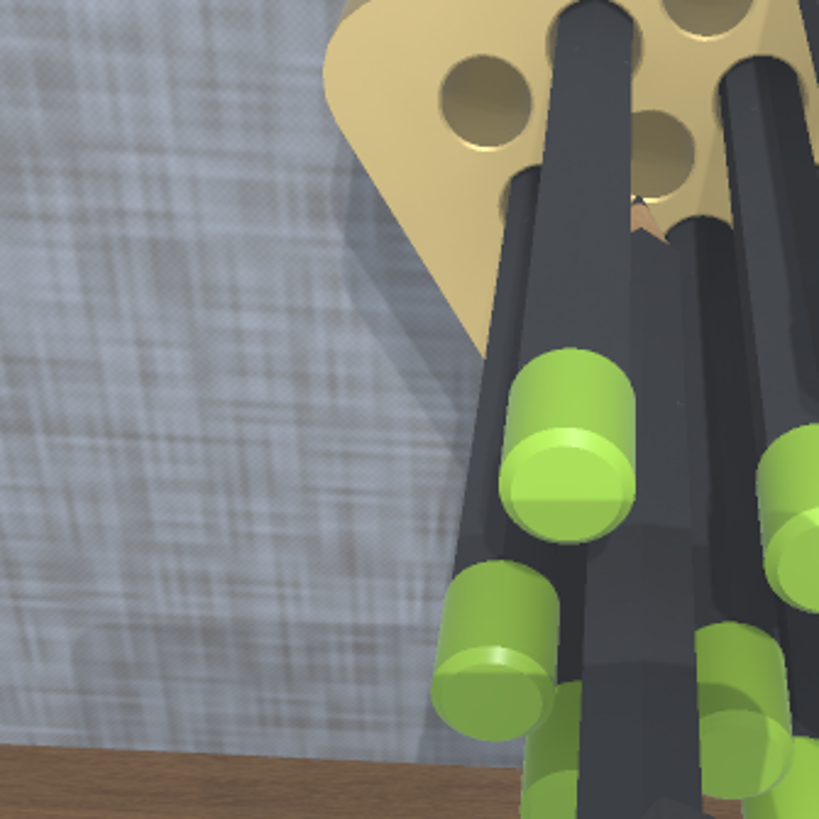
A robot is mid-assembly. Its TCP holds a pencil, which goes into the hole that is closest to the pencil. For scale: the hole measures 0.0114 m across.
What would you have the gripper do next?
Move the pencil 2 mm to the right and 2 mm nearer to the camera. Then slide it straight in.

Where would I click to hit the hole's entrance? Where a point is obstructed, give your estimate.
(650, 157)

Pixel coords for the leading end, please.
(638, 199)

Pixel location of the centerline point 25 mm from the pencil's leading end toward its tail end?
(638, 289)

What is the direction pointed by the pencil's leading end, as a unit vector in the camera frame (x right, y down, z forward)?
[0.00, -0.64, 0.77]

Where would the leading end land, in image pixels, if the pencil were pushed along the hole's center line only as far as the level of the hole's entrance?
(638, 175)
